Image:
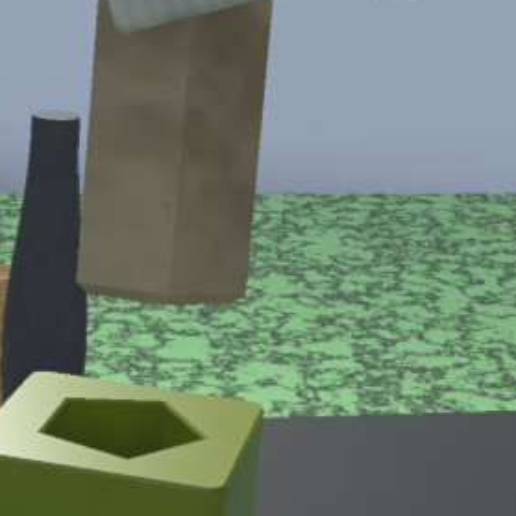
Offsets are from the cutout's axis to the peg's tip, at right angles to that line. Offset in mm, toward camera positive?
4.0 mm
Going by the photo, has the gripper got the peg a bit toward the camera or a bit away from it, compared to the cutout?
A bit toward the camera, 4.0 mm.
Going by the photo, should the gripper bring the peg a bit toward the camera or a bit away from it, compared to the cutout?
A bit away from the camera, 4.0 mm.
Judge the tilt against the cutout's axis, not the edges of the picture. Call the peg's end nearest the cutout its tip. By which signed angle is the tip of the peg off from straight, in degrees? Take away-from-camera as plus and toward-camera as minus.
-11.4°
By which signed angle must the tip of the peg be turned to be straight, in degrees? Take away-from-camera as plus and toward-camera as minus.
+11.4°
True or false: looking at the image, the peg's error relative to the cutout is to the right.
True
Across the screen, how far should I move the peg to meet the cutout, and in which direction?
2.9 mm to the left
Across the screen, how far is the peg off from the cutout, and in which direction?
2.9 mm to the right
